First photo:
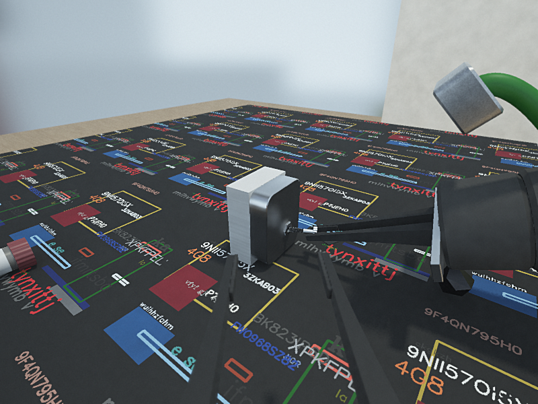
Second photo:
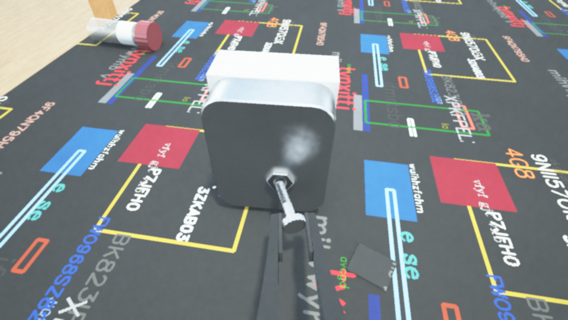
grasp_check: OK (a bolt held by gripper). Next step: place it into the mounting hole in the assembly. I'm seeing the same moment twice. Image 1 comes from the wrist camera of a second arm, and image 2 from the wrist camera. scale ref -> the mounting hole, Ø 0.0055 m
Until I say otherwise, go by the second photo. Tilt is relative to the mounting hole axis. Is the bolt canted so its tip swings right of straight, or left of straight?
Left
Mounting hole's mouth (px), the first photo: (288, 228)
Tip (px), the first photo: (289, 229)
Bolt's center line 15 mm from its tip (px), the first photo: (303, 231)
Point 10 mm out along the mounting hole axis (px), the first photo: (297, 231)
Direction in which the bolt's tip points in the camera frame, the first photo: [-0.98, -0.11, 0.19]
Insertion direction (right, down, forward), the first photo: [-0.83, -0.25, 0.49]
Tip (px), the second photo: (279, 183)
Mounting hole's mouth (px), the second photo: (280, 182)
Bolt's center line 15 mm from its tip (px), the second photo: (287, 205)
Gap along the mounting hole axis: 1.0 mm
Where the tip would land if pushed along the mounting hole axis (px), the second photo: (279, 182)
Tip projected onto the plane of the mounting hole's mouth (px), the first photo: (288, 228)
